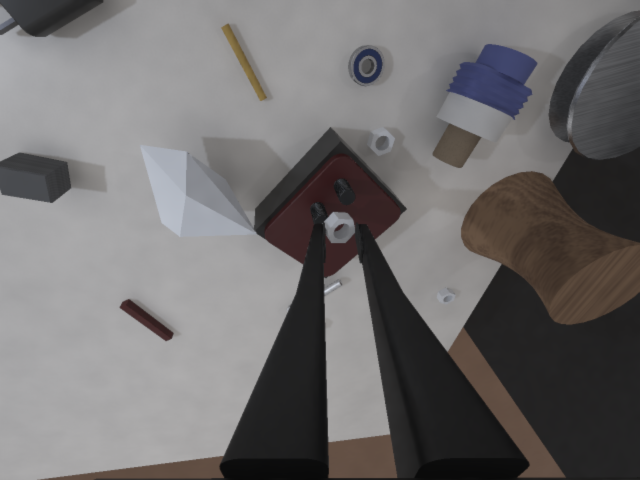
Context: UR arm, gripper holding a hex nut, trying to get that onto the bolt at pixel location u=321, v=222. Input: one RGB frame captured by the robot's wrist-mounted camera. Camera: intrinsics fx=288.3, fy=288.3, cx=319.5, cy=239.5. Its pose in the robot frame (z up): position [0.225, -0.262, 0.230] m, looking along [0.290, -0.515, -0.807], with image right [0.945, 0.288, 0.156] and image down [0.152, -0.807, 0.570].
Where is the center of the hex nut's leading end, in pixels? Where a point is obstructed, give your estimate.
(336, 223)
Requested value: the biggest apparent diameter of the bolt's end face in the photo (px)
16 px
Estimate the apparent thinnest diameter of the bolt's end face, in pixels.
13 px
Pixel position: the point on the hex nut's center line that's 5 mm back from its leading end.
(339, 228)
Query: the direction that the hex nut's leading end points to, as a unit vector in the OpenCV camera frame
[-0.33, -0.55, 0.77]
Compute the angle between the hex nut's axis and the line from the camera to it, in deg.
39 degrees
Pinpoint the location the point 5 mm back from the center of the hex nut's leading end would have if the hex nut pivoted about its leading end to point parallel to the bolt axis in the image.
(338, 228)
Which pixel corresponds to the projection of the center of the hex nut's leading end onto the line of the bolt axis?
(322, 225)
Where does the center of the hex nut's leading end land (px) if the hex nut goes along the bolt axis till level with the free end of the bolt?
(335, 221)
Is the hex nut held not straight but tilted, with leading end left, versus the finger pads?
yes
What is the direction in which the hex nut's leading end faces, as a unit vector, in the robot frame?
[-0.18, -0.05, -0.98]
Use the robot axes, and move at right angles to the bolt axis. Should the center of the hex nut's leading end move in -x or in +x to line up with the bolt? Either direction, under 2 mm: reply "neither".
-x
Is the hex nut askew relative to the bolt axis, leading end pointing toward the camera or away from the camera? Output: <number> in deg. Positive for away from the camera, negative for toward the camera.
-3
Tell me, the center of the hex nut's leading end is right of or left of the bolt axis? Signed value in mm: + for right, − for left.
8.0
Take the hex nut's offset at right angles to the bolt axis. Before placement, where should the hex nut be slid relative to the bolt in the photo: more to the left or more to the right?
It should be slid more to the left.
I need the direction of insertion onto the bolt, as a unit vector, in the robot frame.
[0.00, 0.00, -1.00]
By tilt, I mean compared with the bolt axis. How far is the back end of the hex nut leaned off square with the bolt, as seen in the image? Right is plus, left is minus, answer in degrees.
10°
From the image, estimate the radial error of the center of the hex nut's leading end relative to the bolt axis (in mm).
8.3 mm
